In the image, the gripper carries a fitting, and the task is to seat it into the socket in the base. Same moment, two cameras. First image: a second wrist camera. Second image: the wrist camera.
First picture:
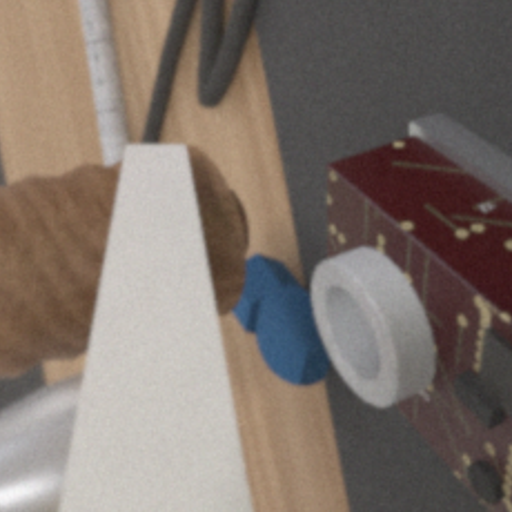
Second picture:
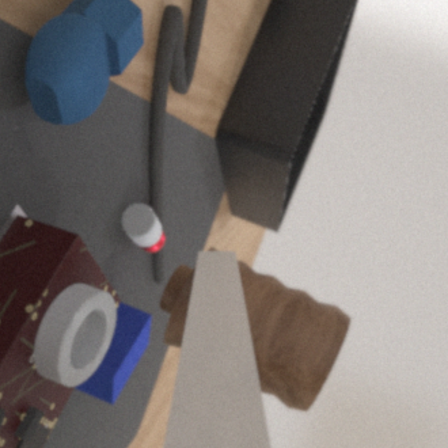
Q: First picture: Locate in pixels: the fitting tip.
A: x=228, y=222
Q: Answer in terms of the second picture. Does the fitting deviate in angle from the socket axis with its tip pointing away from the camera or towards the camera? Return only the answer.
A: Towards
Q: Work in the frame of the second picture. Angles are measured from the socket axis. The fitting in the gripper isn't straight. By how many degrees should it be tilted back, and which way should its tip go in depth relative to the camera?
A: 8°, tip away from the camera
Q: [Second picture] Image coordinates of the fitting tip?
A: x=171, y=286
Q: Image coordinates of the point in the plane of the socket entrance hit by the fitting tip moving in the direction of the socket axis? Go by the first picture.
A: x=274, y=207
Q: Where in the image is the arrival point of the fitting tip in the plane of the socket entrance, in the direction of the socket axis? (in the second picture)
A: x=142, y=276
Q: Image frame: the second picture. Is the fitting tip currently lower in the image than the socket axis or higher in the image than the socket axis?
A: Higher
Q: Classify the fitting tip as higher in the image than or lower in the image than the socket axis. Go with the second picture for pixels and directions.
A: Higher
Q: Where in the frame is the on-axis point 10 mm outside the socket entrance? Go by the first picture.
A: x=298, y=354
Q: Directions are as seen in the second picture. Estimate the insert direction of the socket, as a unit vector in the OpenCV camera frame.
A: [-0.92, -0.29, 0.27]
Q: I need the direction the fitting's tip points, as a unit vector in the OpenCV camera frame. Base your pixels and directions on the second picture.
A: [-0.89, -0.43, 0.15]
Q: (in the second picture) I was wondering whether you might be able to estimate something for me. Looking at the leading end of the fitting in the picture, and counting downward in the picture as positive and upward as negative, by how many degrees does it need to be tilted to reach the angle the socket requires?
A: +7°
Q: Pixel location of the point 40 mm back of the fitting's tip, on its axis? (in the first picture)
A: x=16, y=275
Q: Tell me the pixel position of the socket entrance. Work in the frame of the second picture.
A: x=90, y=339
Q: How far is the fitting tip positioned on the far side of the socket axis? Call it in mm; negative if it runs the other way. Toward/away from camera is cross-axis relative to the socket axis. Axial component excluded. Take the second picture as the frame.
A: 17.5
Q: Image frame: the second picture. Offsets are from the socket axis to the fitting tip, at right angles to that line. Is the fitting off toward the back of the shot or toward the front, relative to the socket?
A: Toward the back
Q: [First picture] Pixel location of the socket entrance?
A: x=350, y=333
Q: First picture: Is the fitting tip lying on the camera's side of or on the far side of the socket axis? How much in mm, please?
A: Far side, 10.6 mm
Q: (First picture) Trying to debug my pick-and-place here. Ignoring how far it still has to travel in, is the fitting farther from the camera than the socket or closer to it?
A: Farther
